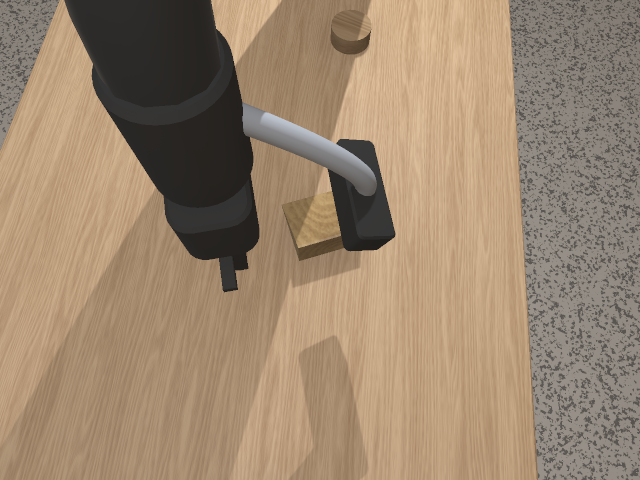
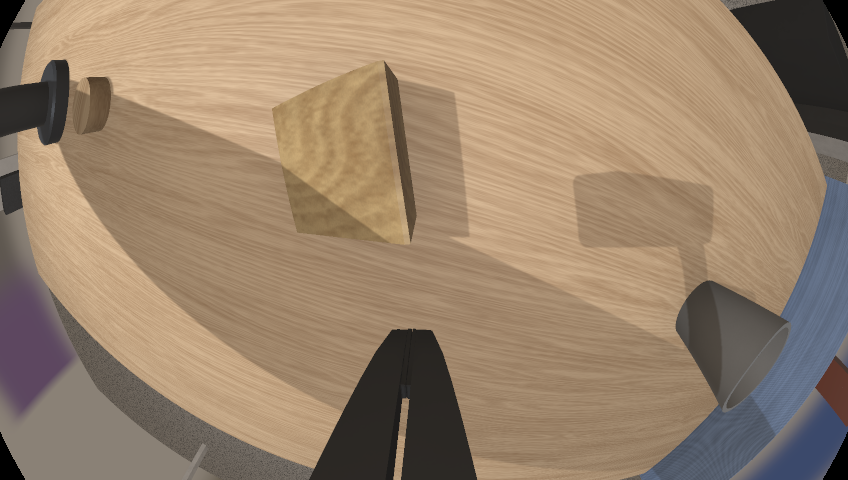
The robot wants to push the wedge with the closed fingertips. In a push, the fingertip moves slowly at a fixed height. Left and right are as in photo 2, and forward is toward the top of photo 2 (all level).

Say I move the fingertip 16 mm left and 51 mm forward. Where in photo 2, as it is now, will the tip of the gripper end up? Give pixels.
(367, 225)

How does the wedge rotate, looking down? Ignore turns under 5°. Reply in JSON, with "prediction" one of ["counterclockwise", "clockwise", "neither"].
{"prediction": "neither"}
